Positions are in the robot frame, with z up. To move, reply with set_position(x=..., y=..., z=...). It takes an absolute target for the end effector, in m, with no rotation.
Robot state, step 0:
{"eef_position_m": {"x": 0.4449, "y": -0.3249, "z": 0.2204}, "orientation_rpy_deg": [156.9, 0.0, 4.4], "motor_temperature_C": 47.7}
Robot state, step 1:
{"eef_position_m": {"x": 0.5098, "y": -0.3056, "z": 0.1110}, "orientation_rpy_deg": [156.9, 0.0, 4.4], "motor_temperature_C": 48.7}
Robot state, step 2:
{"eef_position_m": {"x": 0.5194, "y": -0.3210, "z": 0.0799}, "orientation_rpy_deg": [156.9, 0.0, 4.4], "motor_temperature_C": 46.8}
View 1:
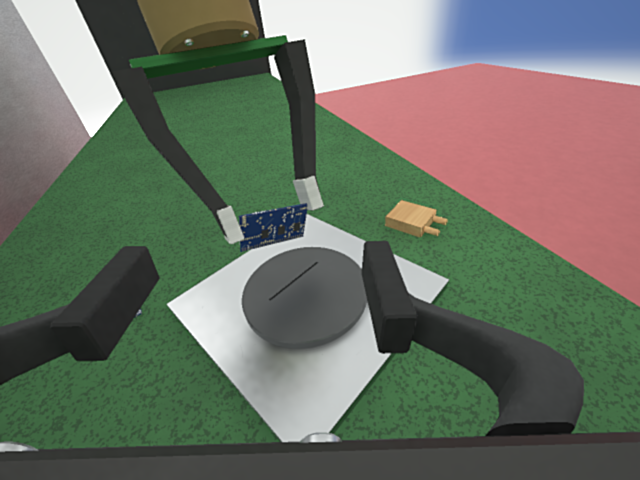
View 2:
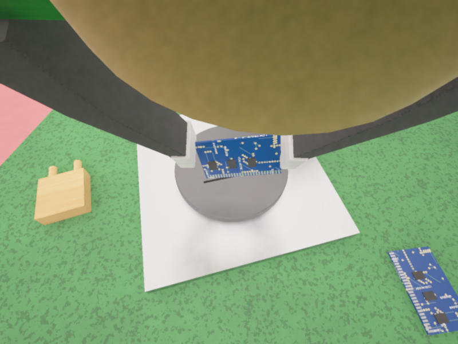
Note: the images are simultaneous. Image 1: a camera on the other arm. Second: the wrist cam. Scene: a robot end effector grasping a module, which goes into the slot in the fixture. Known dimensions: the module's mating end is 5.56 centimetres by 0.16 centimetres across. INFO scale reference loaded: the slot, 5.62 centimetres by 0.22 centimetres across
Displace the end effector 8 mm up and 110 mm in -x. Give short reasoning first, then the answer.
Now at {"x": 0.5194, "y": -0.3210, "z": 0.0799}
Move by {"x": -0.1100, "y": 0.0000, "z": 0.0080}
x: 0.5194 - 0.1100 = 0.4094
y: -0.3210 + 0.0000 = -0.3210
z: 0.0799 + 0.0080 = 0.0879
Final answer: set_position(x=0.4094, y=-0.3210, z=0.0879)
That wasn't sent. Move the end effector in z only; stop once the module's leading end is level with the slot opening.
set_position(x=0.5194, y=-0.3210, z=0.0494)
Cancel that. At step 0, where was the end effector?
{"x": 0.4449, "y": -0.3249, "z": 0.2204}
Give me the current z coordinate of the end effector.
0.0799 m
